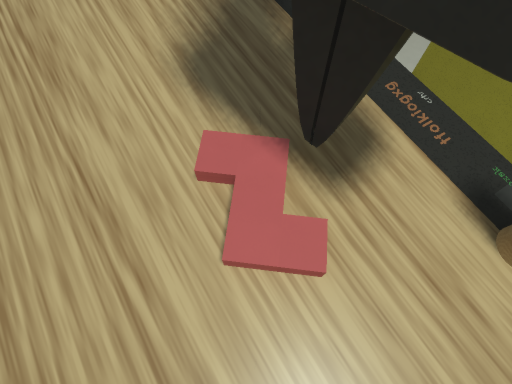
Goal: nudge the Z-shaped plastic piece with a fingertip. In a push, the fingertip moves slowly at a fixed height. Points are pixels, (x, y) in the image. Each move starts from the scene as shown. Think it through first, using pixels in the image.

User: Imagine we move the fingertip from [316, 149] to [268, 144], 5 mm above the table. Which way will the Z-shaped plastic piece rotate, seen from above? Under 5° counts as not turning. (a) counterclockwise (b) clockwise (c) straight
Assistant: Center of mass: [258, 198]
Looking along the push, its line passes 38 mm right of the center of mass.
Pushing on the right turns it counterclockwise.
Answer: a

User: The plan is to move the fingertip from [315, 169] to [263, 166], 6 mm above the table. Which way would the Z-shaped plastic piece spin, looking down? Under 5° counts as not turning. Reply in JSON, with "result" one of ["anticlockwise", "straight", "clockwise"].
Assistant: Center of mass: [258, 198]
Looking along the push, its line passes 21 mm right of the center of mass.
Pushing on the right turns it counterclockwise.
Answer: {"result": "anticlockwise"}

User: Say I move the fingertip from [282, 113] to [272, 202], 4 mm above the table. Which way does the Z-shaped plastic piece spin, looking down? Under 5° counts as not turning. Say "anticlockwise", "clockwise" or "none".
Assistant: Center of mass: [258, 198]
Looking along the push, its line passes 8 mm left of the center of mass.
Pushing on the left turns it clockwise.
Answer: clockwise

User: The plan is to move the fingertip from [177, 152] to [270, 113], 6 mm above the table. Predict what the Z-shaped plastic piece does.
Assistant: Center of mass: [258, 198]
Looking along the push, its line passes 50 mm left of the center of mass.
Pushing on the left turns it clockwise.
Answer: It slides, and turns clockwise by about 35° (seen from above).

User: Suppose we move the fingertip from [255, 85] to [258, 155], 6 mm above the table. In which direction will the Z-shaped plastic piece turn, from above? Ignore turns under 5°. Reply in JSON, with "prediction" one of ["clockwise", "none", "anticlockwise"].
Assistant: Center of mass: [258, 198]
Looking along the push, its line passes 1 mm left of the center of mass.
That leaves almost no lever to turn it.
Answer: {"prediction": "none"}

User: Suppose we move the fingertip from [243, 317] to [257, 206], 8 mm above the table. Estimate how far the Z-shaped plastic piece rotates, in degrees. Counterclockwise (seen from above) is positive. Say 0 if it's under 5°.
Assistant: Center of mass: [258, 198]
The line of the push goes through the center of mass.
That leaves almost no lever to turn it.
Answer: 0

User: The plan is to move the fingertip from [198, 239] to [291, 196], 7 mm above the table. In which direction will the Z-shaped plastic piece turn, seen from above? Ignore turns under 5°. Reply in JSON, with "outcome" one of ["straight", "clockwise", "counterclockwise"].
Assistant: Center of mass: [258, 198]
Looking along the push, its line passes 7 mm right of the center of mass.
Pushing on the right turns it counterclockwise.
Answer: {"outcome": "counterclockwise"}

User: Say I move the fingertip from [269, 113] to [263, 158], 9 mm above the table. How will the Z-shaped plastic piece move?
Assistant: Center of mass: [258, 198]
The line of the push goes through the center of mass.
That leaves almost no lever to turn it.
Answer: It slides along with almost no turn.
